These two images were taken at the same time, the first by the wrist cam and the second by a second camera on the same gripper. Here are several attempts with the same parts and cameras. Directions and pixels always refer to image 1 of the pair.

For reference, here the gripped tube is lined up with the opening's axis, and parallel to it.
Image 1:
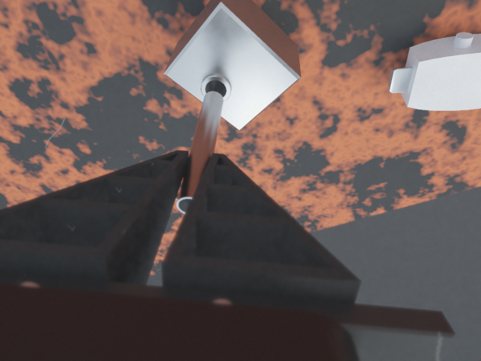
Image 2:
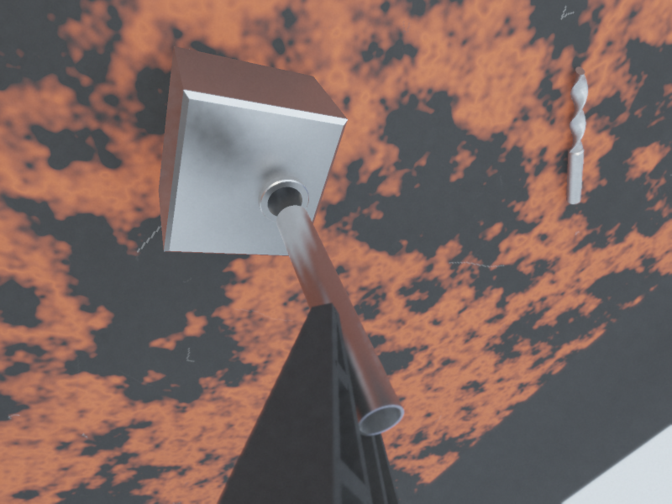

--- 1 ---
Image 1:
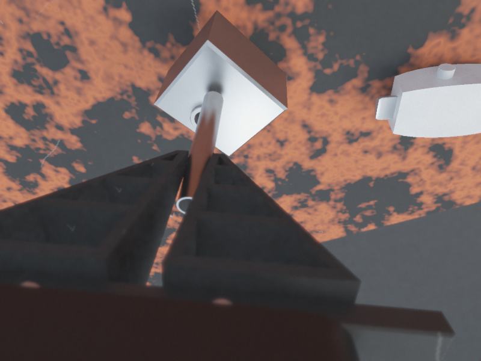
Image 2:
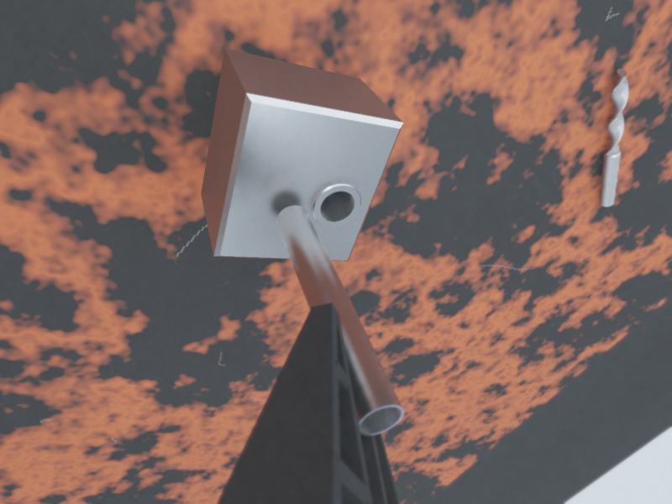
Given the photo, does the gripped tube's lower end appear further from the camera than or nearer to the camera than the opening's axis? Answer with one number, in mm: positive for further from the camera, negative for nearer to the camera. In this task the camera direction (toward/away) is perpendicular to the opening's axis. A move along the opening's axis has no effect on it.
-15.4
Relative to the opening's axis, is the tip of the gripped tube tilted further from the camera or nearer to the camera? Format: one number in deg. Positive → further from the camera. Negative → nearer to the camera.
0
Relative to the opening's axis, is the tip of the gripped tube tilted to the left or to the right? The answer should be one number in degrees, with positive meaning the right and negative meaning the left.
0
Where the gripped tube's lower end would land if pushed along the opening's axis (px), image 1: [214, 98]
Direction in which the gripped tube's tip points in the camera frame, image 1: [0.07, -0.72, 0.69]
